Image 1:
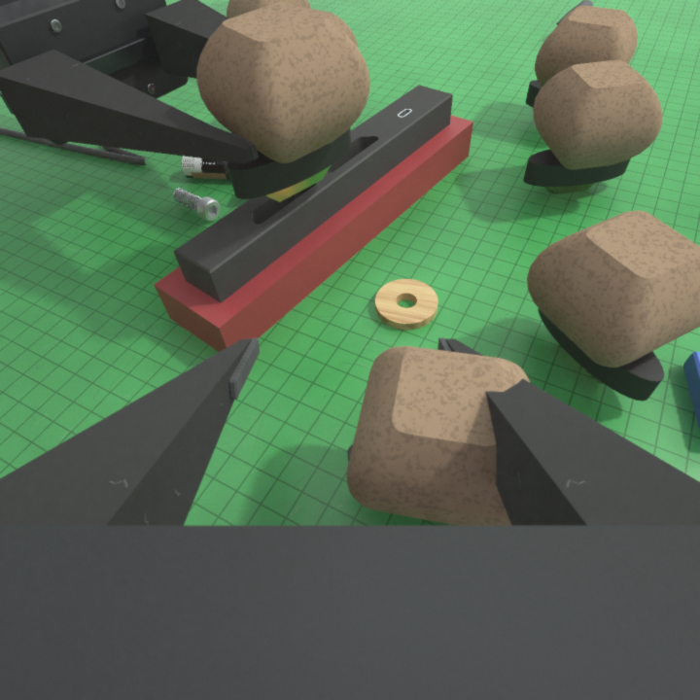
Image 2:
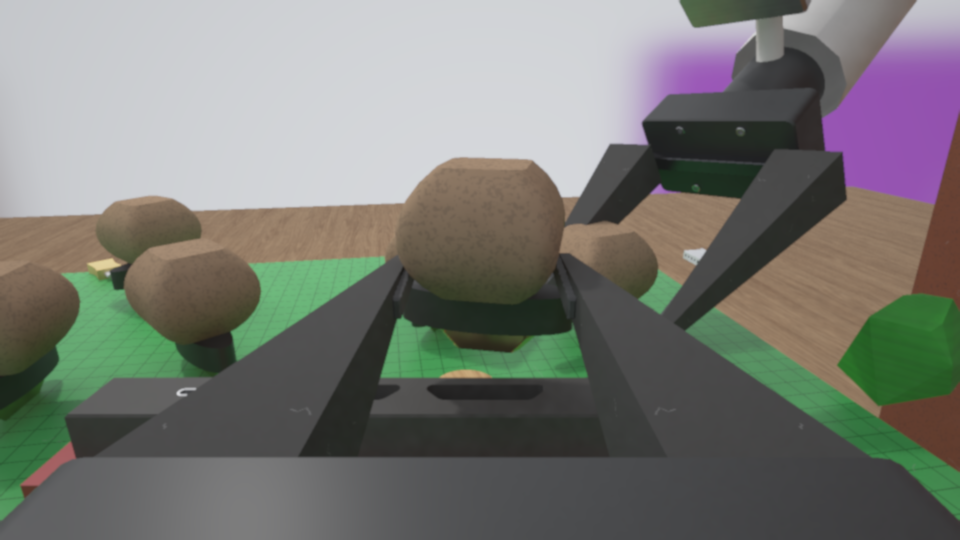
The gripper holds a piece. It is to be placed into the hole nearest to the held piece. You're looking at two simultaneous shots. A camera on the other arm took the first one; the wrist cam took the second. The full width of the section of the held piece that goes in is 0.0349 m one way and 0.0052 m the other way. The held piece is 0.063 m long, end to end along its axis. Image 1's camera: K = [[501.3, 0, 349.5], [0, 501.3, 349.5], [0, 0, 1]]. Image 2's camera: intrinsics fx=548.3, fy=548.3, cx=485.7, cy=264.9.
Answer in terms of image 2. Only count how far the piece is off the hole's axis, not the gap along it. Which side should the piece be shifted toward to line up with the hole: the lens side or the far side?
the lens side
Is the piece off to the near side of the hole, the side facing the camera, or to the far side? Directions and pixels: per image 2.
far
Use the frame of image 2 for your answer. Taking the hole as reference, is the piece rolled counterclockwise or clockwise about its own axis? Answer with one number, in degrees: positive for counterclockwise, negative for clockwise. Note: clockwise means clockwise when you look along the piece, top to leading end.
-10.4
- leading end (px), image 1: [298, 188]
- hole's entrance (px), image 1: [282, 199]
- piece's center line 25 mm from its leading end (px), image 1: [290, 132]
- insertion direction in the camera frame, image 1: [0.05, 0.63, 0.78]
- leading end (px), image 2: [485, 348]
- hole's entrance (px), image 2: [485, 391]
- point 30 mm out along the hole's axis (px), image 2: [485, 307]
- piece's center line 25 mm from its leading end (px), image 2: [485, 280]
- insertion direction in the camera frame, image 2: [0.00, 0.95, 0.32]
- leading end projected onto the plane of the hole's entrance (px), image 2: [485, 373]
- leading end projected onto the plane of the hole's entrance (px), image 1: [301, 208]
